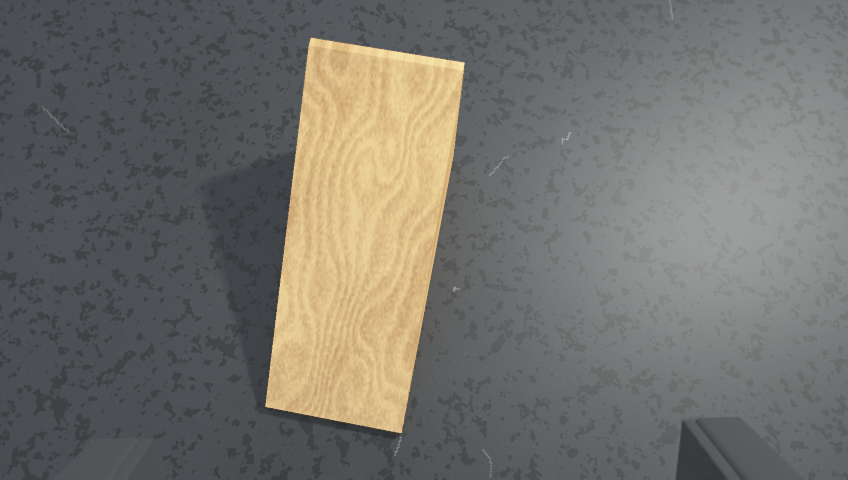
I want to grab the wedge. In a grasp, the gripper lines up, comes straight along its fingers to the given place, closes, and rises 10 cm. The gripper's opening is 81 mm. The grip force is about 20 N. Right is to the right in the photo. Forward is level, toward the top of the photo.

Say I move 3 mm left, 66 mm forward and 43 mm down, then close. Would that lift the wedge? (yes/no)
yes

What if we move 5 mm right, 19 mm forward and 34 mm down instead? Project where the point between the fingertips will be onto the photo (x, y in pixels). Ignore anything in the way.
(444, 372)
